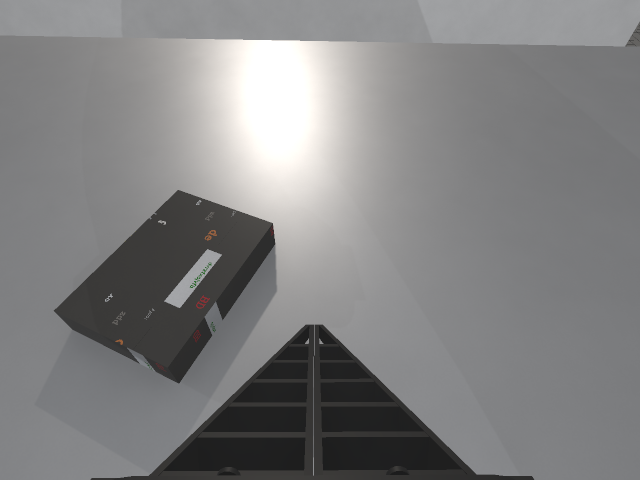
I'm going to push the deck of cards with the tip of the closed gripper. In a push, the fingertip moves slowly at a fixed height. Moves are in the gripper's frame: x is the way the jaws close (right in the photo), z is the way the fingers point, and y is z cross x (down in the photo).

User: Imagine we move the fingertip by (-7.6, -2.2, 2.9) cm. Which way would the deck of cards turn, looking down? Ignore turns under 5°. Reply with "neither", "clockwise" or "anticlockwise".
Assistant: neither

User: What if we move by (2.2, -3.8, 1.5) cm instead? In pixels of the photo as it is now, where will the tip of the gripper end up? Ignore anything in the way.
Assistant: (361, 239)

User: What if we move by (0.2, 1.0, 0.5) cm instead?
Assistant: (317, 347)

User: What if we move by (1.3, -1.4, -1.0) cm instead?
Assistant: (346, 309)

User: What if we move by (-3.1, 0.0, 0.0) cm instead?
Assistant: (242, 330)
